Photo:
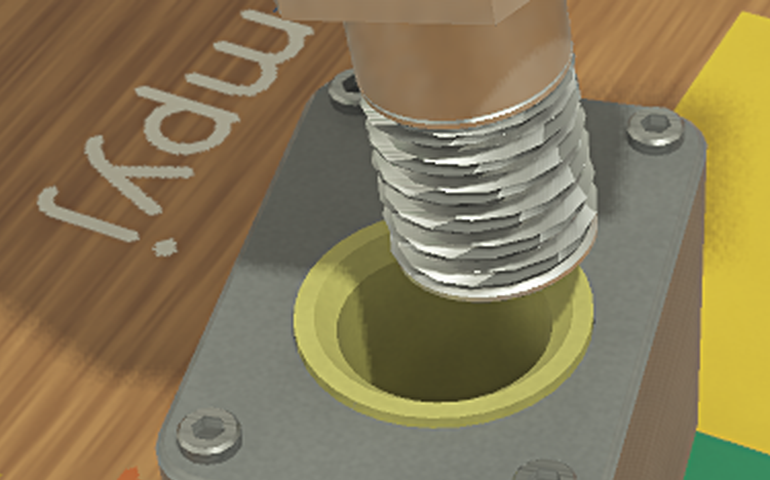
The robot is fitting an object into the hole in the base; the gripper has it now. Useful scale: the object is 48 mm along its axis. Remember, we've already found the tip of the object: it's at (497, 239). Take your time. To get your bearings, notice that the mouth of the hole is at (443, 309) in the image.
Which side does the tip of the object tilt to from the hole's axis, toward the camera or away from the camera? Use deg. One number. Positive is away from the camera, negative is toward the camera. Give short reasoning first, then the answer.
If it were straight, the object would be seen about 48° from end-on
It's seen about 52° from end-on
Its top leans 52 - 48 = 4° away from the camera, so its tip points toward the camera
=> -4
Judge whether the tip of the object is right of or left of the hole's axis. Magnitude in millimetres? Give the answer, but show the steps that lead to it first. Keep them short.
Tip at (497, 239), hole at (443, 309)
Gap along the axis ≈ 7.9 mm
Pushed straight in, it lands at (500, 301)
Its miss has a component of 57.1 px right
Scale that way ≈ 10.4 px/mm
Offset = 57.1 / 10.4 = 5.5 mm
=> right, 5.5 mm
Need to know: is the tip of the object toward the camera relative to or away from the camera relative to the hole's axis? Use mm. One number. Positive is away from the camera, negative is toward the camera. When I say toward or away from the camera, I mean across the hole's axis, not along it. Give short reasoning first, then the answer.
Tip at (497, 239), hole at (443, 309)
Gap along the axis ≈ 7.9 mm
Pushed straight in, it lands at (500, 301)
Its miss has a component of 5.1 px away from the camera
Scale that way ≈ 7.21 px/mm
Offset = 5.1 / 7.21 = 0.7 mm
=> 0.7
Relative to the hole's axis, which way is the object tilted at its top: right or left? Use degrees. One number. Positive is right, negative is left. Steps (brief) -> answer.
Tip at (497, 239)
20 mm back along its center line: (464, 61)
If it were straight, that would be at (488, 69)
The difference has a component of 23.5 px left
At about 11.36 px/mm, that's 23.5 / 11.36 = 2.1 mm
Its top leans asin(2.1 / 20) = 6° that way, so its tip points right
=> -6
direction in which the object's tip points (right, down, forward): [0.13, 0.68, 0.72]
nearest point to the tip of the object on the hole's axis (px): (438, 248)
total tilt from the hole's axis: 7°
